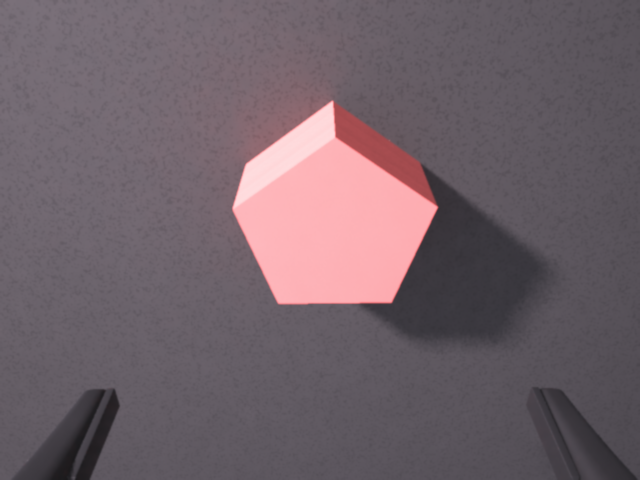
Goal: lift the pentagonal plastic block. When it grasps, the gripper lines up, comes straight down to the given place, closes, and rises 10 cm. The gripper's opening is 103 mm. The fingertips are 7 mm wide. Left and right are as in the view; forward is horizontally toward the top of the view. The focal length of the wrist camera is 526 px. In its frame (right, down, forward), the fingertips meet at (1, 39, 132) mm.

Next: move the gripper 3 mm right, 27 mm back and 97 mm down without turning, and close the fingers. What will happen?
It's held firmly, and lifts cleanly.

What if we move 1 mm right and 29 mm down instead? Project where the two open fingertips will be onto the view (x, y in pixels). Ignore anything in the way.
(152, 320) and (498, 319)

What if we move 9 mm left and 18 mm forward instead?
(62, 342) and (503, 341)

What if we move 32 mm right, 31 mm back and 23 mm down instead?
(260, 406) and (583, 405)

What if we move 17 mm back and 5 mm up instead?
(124, 456) and (519, 455)
